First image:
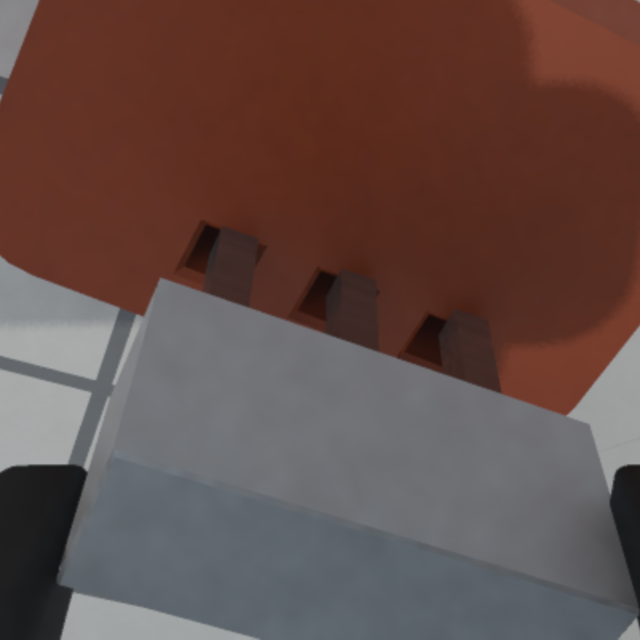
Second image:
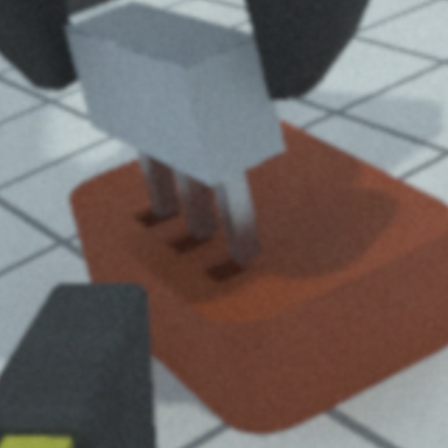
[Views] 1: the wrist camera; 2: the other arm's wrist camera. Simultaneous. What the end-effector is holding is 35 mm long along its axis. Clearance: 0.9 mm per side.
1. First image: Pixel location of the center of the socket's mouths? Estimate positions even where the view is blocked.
(333, 304)
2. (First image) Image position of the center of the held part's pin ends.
(351, 288)
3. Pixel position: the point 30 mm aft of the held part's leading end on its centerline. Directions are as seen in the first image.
(352, 543)
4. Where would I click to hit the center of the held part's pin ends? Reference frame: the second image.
(204, 231)
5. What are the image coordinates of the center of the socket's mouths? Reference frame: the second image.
(188, 239)
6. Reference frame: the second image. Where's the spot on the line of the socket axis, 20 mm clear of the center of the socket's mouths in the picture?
(164, 126)
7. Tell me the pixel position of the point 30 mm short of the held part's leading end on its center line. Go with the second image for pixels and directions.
(162, 58)
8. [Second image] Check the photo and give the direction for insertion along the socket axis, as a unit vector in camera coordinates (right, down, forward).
[0.13, 0.84, 0.52]
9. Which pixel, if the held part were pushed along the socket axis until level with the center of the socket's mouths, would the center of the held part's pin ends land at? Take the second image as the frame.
(205, 234)
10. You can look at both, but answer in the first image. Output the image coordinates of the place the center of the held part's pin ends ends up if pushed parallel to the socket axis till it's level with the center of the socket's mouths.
(351, 285)
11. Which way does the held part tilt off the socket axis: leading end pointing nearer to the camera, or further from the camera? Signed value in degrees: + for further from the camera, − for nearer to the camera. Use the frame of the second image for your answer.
-1
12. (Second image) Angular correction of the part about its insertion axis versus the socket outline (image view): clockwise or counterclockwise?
clockwise
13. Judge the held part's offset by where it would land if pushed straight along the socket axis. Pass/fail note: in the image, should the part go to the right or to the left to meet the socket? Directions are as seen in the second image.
To the left
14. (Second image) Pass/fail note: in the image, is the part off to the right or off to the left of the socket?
Off to the right
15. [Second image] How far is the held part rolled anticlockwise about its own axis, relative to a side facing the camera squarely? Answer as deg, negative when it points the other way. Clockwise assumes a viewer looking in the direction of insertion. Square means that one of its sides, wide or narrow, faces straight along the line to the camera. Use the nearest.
+26
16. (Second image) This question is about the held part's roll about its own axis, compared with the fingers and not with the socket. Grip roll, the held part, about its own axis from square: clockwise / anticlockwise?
clockwise
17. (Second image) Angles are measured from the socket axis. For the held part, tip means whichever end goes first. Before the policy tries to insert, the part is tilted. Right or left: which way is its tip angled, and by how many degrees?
Right, 2 degrees
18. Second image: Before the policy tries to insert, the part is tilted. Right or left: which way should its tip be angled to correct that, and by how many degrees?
Left, 2 degrees
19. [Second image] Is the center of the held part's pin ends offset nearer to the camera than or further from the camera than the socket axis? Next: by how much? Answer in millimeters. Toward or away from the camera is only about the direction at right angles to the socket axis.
further, 0.6 mm
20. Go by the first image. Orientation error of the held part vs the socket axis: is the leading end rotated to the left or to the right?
right
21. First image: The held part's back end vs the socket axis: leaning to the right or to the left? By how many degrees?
left, 2°
